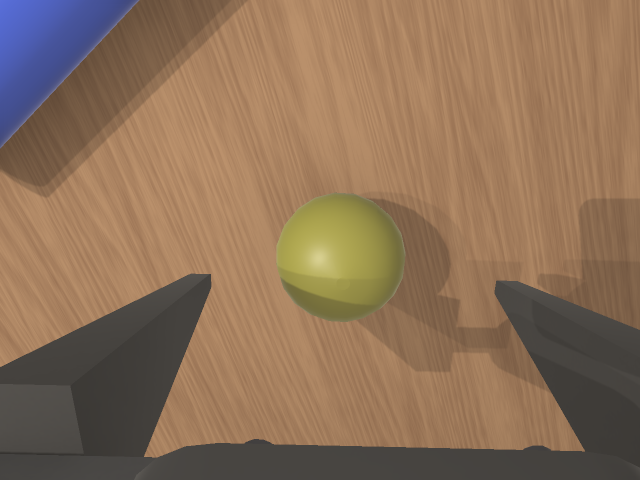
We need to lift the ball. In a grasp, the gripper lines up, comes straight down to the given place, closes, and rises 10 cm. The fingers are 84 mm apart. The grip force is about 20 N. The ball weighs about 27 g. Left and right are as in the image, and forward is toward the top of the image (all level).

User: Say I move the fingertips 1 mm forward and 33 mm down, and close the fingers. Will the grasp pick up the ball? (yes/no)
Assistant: yes

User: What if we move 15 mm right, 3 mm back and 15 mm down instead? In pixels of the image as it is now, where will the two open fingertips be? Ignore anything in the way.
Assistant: (267, 271) and (521, 277)

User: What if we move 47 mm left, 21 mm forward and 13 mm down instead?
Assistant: (64, 199) and (336, 205)

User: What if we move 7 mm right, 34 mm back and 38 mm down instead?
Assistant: (257, 320) and (464, 324)

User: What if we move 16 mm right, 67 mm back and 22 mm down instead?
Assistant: (278, 413) and (491, 418)

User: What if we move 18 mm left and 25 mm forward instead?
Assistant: (139, 197) and (442, 204)
